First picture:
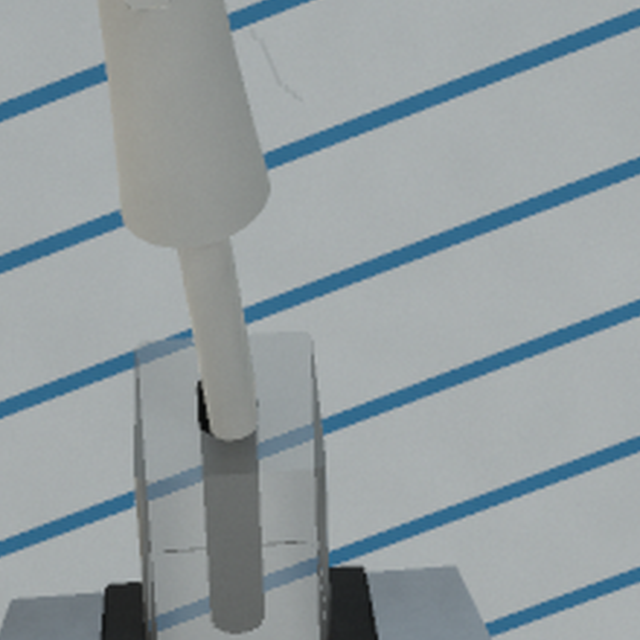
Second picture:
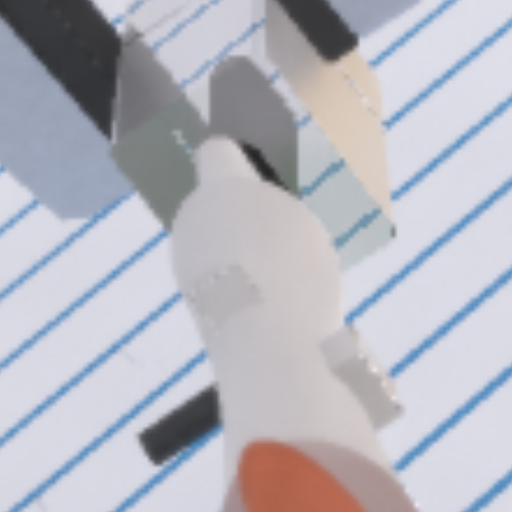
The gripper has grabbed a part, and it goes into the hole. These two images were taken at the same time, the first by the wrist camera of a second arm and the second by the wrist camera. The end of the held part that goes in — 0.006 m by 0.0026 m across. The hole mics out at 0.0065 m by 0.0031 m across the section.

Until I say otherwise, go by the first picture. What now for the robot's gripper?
Swing the part's back end 6 degrees right, pivoting on its tip. Shift the part 1.2 mm away from the camera. Then slide it straight in.

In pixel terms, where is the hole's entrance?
(227,401)

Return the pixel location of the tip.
(234,409)

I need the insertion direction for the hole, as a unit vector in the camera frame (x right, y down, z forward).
[0.00, 0.90, 0.43]

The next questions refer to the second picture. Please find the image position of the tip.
(235,181)

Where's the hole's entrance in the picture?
(253,193)

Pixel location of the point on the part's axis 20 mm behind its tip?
(267,310)

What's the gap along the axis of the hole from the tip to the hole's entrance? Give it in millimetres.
0.3 mm

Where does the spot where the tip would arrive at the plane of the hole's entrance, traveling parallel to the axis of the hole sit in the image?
(235,179)

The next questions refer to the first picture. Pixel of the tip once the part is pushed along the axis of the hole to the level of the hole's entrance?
(234,414)
